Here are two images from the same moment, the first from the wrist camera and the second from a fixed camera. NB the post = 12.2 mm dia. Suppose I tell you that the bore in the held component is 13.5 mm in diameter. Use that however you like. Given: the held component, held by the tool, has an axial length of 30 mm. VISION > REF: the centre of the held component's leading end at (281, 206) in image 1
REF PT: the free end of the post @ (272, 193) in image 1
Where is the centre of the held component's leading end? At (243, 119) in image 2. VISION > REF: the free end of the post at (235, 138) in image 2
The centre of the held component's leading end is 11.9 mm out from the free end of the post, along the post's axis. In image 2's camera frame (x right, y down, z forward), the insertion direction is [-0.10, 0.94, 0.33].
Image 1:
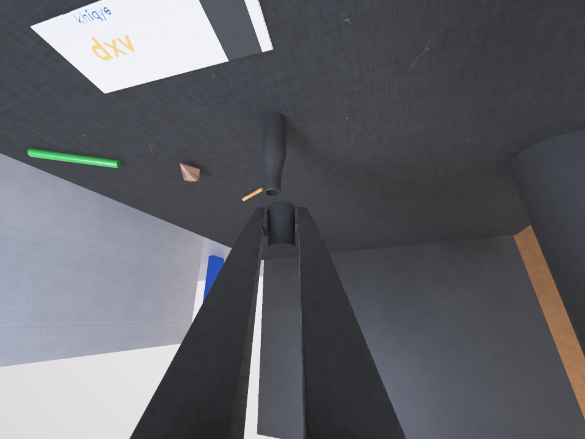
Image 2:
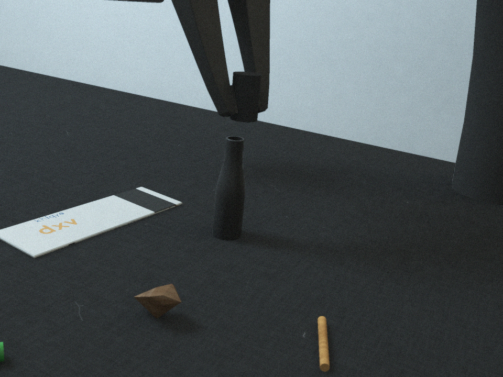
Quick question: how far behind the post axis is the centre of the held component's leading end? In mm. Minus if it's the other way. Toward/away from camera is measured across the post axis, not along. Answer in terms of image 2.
5.5
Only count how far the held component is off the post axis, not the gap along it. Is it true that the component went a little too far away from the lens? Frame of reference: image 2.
Yes
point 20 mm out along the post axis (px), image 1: (271, 218)
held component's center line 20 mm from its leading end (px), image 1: (281, 233)
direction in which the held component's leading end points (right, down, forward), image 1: [-0.02, -0.91, 0.42]
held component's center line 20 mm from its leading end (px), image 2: (246, 89)
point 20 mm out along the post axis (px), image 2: (238, 108)
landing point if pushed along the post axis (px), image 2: (241, 136)
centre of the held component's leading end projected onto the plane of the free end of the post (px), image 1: (281, 192)
